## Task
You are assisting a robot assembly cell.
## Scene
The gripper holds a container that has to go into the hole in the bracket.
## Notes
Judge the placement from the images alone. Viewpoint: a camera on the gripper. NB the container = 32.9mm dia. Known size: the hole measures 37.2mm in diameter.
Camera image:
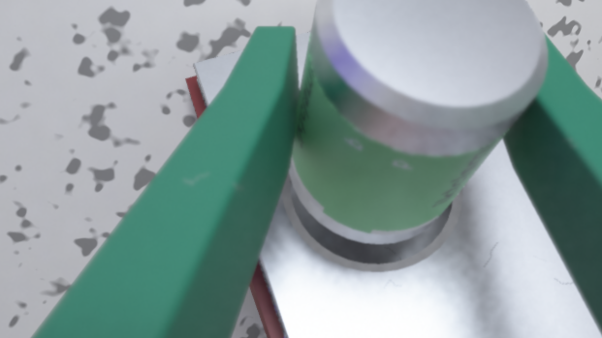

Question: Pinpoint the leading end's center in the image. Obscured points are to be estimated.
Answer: x=370, y=166
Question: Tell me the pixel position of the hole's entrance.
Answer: x=372, y=181
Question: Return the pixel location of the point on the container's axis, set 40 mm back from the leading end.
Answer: x=427, y=40
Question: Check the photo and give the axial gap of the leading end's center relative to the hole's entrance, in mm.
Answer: 15.9 mm
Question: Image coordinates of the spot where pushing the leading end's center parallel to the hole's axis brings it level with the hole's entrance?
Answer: x=362, y=199
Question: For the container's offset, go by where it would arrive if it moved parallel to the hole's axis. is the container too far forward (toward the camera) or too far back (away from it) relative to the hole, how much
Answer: too far forward, 4.9 mm
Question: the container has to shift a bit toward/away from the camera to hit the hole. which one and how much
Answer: away, 4.9 mm
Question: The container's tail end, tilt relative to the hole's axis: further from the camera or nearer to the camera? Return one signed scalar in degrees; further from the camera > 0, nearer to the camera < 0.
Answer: 1
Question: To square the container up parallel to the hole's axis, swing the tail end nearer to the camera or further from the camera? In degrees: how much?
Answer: Nearer, 1 degree
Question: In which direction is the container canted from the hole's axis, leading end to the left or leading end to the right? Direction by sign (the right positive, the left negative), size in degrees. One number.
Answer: -6
